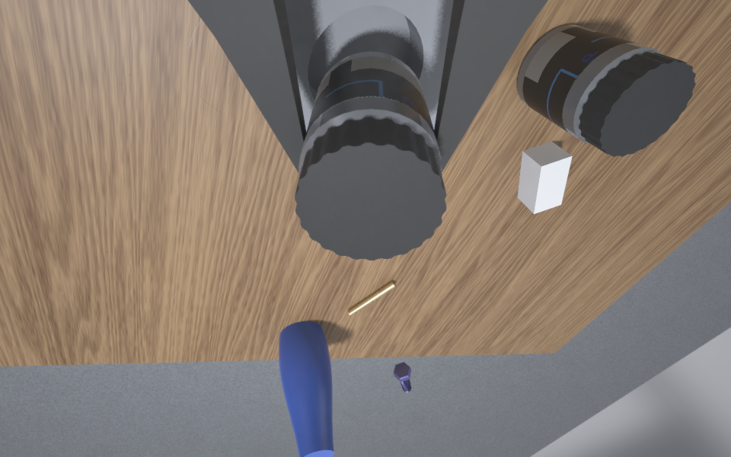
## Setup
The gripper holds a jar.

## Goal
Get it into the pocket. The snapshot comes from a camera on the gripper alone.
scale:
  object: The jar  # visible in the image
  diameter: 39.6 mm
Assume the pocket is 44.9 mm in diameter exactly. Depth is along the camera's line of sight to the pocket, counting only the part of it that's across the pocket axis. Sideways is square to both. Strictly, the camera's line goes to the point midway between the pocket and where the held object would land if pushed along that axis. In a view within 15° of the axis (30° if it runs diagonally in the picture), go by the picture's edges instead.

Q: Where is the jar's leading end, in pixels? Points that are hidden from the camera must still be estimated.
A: [370, 107]
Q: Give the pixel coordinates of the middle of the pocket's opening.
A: [367, 72]
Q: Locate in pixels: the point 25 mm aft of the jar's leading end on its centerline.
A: [370, 142]
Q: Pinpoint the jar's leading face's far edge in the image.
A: [388, 146]
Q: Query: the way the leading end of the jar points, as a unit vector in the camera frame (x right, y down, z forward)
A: [0.01, -0.70, 0.71]
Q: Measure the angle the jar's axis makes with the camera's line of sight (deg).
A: 24
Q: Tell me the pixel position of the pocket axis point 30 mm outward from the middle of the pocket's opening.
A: [392, 119]
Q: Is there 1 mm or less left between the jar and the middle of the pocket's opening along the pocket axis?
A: No
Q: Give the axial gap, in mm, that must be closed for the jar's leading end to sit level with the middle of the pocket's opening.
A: 12.4 mm
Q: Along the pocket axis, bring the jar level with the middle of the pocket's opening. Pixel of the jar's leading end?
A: [361, 90]
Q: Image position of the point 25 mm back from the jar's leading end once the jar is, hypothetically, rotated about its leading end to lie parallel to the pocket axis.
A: [391, 150]
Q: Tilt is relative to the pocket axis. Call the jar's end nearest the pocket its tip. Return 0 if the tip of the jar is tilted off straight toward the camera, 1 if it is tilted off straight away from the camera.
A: 1
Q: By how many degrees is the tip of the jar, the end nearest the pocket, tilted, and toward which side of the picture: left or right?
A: 11° to the right
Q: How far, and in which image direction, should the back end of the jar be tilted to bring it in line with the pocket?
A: 11° to the right
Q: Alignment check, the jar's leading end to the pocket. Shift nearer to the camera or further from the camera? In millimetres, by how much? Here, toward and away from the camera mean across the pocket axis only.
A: 4.9 mm nearer
